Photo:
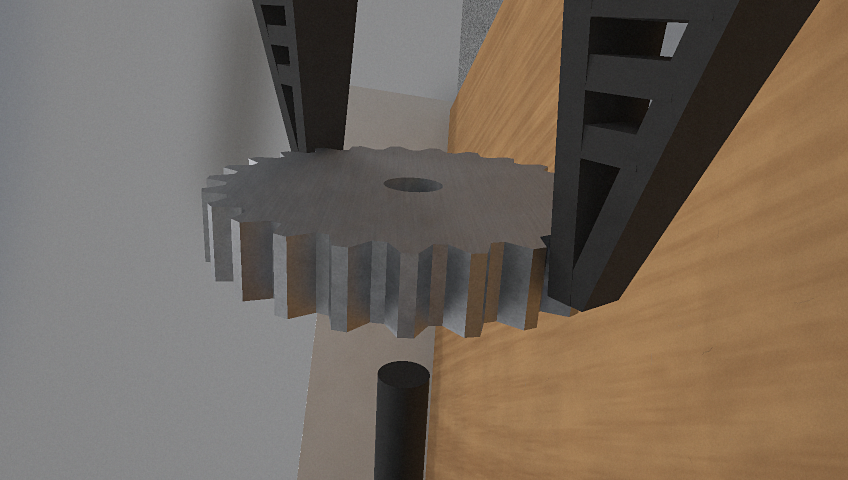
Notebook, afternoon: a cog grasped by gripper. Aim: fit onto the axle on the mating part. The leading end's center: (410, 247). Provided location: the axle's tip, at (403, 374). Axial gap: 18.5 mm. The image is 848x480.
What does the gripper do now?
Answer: It's lined up and straight, so guide it straight on.
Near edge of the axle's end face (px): (403, 388)
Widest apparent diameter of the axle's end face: 52 px
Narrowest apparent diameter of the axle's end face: 27 px
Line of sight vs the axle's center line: 59°
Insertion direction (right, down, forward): [-0.05, 0.95, 0.32]
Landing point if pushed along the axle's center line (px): (403, 374)
